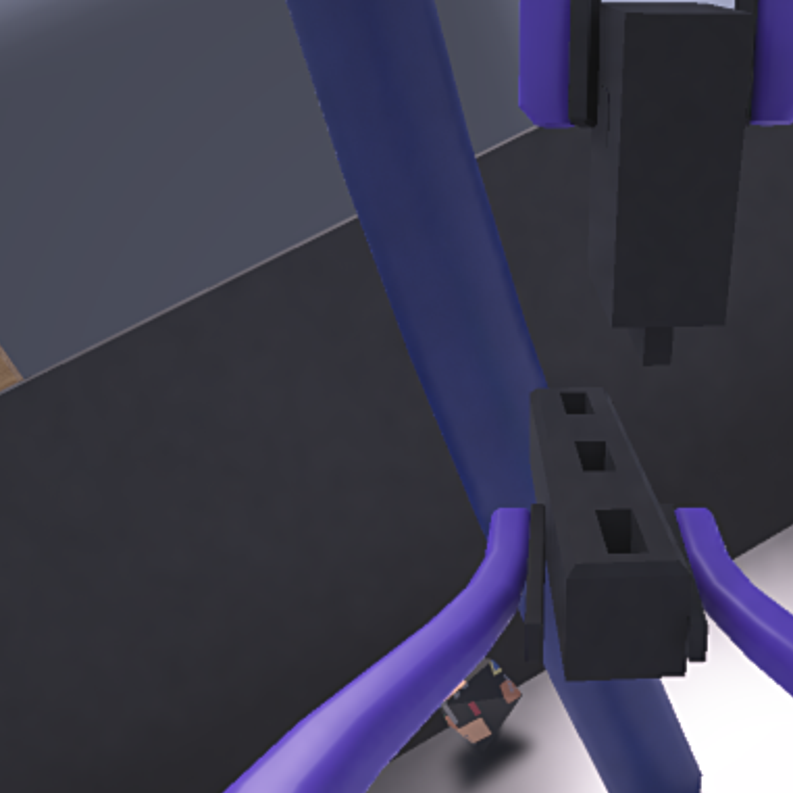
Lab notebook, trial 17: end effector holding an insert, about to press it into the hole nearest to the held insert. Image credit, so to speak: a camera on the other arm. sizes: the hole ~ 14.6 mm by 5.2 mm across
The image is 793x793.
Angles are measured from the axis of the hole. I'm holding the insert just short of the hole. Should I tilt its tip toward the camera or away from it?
Toward the camera.

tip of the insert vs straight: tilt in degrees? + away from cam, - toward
+7°

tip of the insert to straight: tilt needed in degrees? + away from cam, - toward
-7°

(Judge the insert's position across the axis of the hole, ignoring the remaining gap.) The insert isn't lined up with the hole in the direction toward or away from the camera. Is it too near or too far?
Too far

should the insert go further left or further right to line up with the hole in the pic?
further left

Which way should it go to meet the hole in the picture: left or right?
Left

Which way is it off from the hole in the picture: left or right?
Right

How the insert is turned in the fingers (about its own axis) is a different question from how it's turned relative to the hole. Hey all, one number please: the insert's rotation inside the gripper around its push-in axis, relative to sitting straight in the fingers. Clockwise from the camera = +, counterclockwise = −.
-20°

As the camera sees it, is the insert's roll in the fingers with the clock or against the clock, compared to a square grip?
against the clock

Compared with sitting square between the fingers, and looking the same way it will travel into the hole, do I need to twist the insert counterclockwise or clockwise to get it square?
clockwise
